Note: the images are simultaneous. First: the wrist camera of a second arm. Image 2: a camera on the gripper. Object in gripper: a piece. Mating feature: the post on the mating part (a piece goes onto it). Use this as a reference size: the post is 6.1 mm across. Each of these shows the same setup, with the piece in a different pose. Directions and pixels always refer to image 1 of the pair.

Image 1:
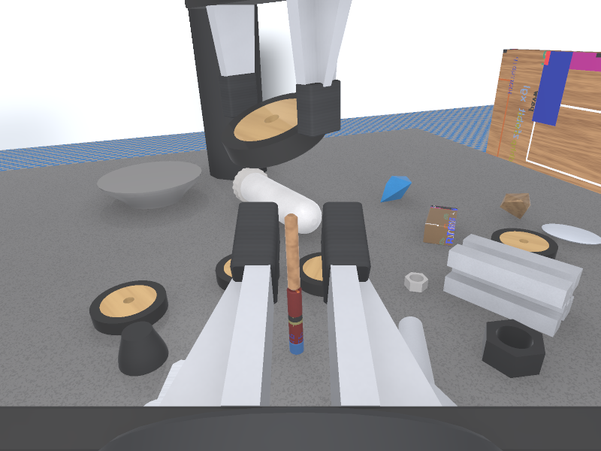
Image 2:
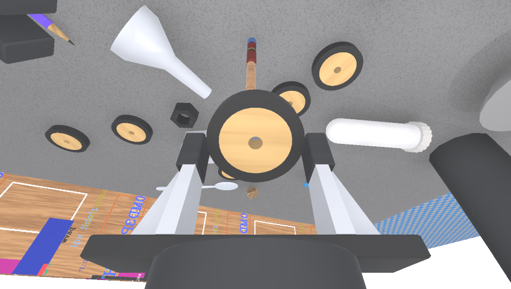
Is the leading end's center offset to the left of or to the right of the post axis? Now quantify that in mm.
3 mm left
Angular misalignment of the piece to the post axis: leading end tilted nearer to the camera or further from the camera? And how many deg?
13.4° further
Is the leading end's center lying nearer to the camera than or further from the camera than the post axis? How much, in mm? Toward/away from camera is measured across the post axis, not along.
1 mm further
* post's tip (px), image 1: [290, 215]
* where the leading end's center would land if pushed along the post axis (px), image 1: [283, 214]

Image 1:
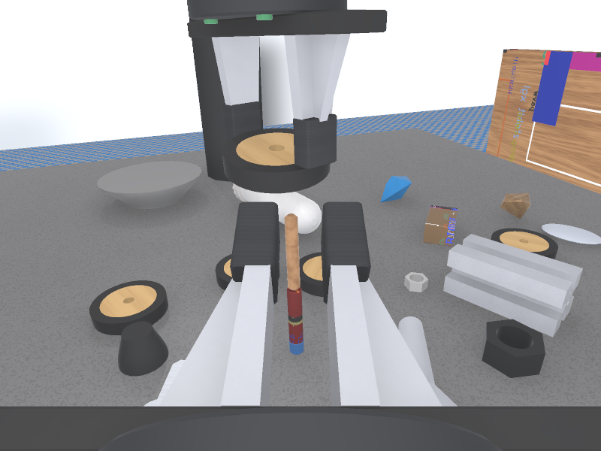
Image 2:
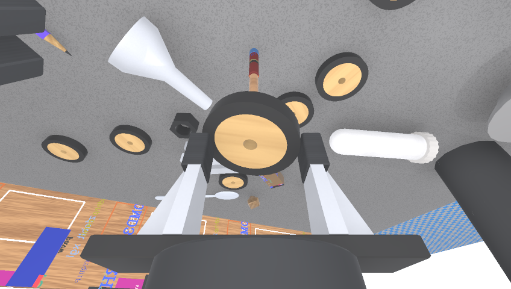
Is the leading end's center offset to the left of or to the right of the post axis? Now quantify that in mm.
5 mm left
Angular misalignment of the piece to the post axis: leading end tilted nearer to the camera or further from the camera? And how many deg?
8.9° further
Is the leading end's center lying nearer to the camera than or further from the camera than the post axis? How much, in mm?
4 mm nearer
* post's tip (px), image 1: [290, 215]
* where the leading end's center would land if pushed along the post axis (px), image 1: [280, 218]

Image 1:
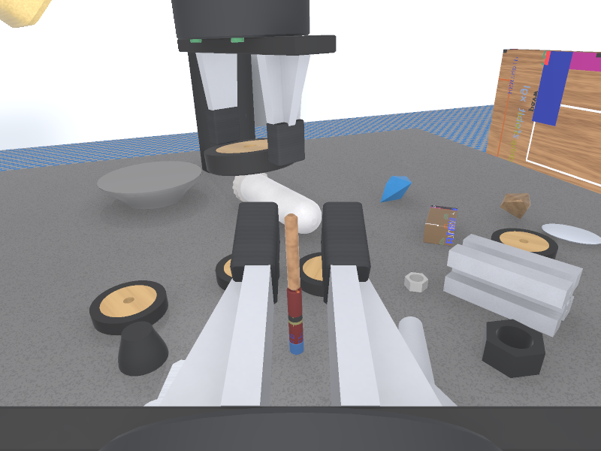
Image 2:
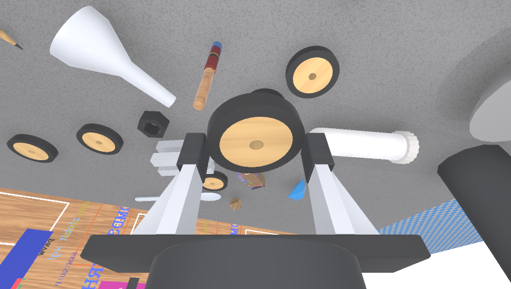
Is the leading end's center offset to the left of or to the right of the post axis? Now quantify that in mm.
16 mm left
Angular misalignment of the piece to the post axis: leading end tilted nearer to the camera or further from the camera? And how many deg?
5.1° nearer
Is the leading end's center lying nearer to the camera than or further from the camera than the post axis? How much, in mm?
25 mm further
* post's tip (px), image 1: [290, 215]
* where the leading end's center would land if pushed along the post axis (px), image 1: [255, 196]

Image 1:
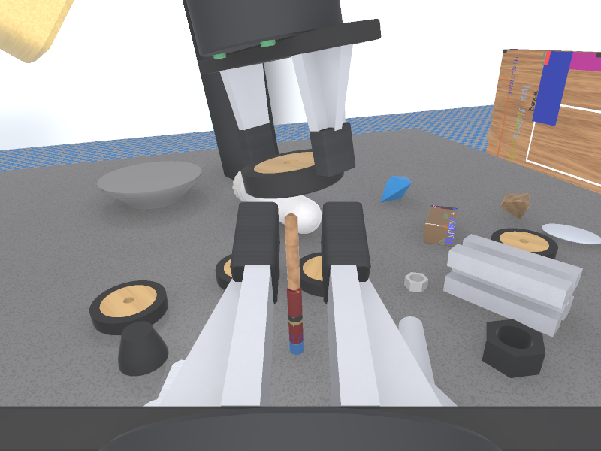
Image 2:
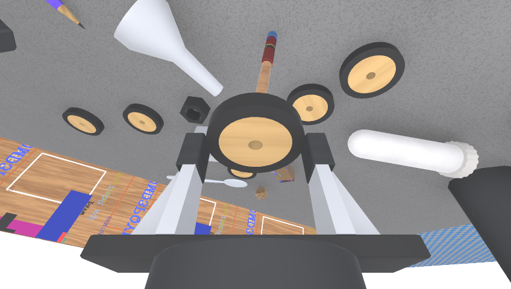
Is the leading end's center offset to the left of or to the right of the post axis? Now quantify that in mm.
2 mm right
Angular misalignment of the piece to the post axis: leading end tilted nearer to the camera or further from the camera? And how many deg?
3.8° nearer
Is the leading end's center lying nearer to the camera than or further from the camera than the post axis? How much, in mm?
2 mm further
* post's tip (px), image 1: [290, 215]
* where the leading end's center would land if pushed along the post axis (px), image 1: [295, 212]
